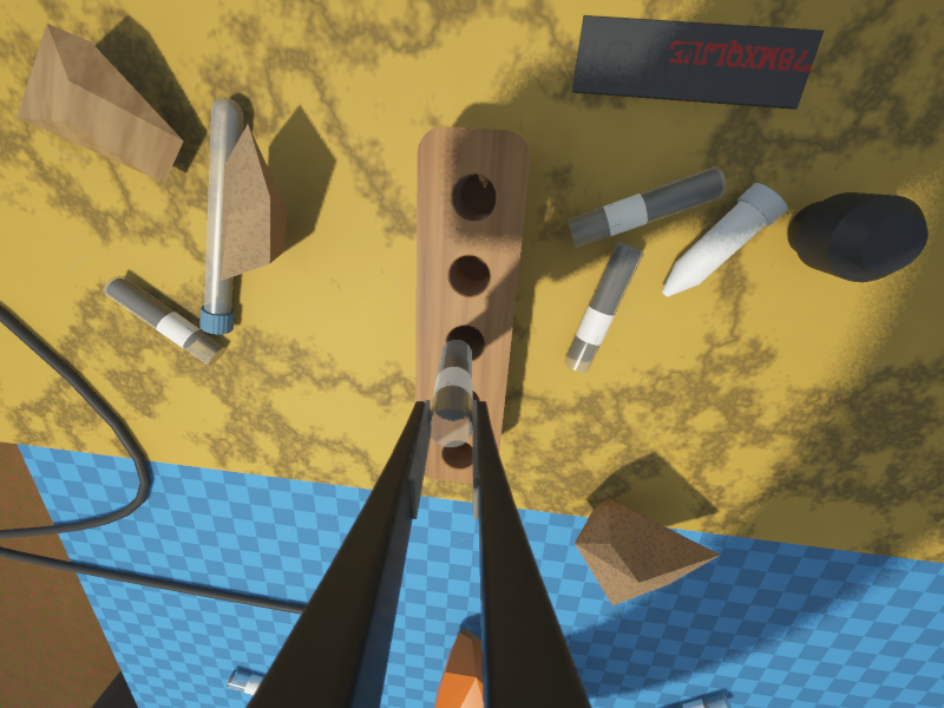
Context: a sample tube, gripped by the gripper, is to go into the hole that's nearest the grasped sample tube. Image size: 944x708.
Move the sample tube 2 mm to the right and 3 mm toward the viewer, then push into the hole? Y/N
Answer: No. Swing the sample tube's back end 5 degrees to the left and 4 degrees away from the viewer, pivoting on its tip. Then make that move, and slide it straight in.
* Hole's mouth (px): (465, 344)
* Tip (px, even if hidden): (456, 353)
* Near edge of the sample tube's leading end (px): (460, 340)
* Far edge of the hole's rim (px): (460, 360)
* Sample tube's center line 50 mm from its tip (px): (450, 422)
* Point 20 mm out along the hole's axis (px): (458, 367)
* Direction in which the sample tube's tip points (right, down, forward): [0.00, -0.36, 0.93]
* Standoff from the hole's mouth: 3 mm
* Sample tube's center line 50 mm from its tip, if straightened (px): (430, 430)
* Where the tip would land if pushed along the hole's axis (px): (458, 349)
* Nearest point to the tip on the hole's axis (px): (464, 347)
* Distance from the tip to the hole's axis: 4 mm
